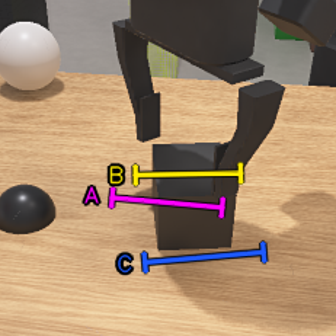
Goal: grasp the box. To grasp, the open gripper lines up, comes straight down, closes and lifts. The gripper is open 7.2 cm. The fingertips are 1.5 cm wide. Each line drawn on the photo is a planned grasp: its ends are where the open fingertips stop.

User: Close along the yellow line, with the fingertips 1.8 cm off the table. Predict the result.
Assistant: It's held firmly, and lifts cleanly.
